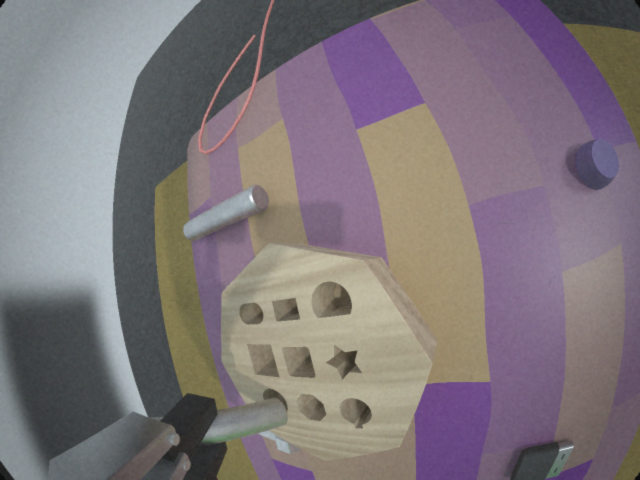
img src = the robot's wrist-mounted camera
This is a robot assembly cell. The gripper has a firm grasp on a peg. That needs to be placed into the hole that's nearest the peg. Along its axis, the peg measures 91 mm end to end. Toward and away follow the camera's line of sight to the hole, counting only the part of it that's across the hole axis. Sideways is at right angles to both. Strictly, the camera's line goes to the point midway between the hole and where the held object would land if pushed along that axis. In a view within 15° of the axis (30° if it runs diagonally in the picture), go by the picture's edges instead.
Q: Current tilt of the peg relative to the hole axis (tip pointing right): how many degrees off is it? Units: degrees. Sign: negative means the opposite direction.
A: +19

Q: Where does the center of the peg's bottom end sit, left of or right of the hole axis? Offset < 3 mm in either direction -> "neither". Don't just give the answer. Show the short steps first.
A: Tip at [280, 411], hole at [274, 402]
Gap along the axis ≈ 5.3 mm
Pushed straight in, it lands at [286, 406]
Its miss has a component of 10.6 px right
Scale that way ≈ 1.59 px/mm
Offset = 10.6 / 1.59 = 6.7 mm
Answer: Right

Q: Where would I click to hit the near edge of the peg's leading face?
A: [284, 407]

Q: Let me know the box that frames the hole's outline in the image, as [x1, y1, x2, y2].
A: [263, 388, 287, 414]

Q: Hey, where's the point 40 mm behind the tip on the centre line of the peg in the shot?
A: [215, 426]

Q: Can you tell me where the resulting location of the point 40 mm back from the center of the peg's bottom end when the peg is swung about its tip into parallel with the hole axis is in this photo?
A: [231, 445]
